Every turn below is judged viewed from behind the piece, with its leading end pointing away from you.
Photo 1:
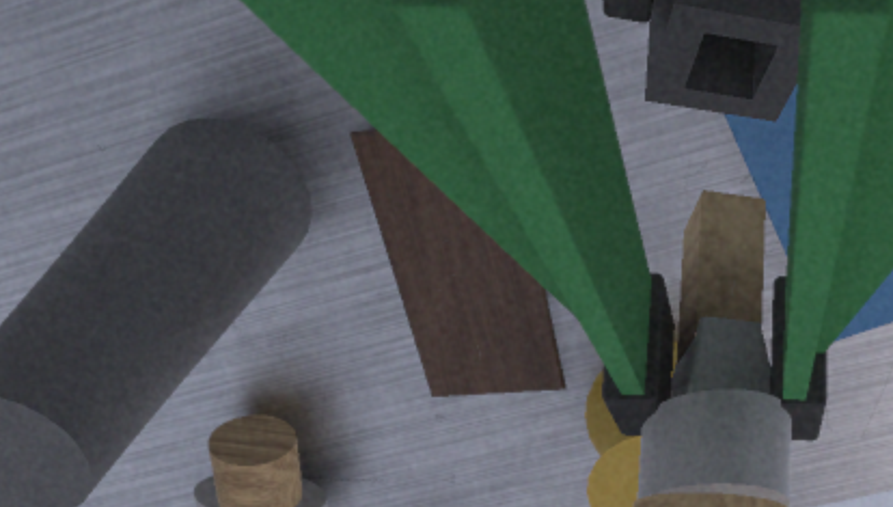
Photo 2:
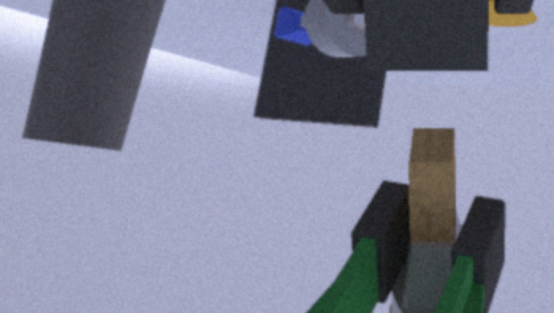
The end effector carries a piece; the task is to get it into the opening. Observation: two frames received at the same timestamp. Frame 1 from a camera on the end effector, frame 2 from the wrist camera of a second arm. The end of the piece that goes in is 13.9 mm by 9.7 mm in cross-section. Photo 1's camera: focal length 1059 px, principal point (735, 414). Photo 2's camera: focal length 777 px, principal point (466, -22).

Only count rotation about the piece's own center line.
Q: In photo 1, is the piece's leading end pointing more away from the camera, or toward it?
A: away

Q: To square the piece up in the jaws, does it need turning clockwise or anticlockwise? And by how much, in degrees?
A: anticlockwise, 15°
